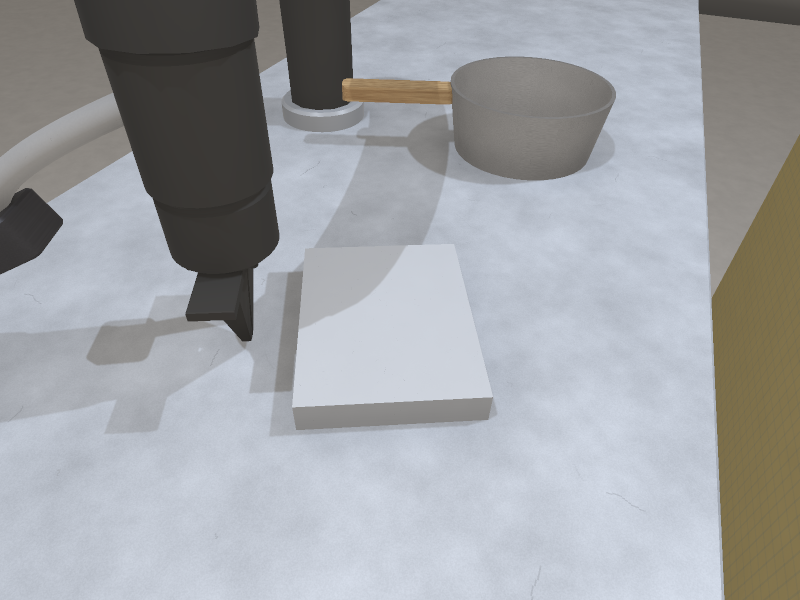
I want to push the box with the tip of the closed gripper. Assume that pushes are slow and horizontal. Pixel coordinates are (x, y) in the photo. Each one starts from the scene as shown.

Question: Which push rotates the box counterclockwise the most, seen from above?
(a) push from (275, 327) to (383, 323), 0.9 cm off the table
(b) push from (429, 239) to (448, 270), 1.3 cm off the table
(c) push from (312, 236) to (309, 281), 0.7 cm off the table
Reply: (c)

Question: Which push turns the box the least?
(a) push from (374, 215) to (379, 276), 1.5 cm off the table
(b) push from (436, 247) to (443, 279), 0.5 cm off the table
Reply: (a)

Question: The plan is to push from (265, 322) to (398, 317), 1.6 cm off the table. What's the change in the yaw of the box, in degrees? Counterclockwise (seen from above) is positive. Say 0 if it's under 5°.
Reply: 0
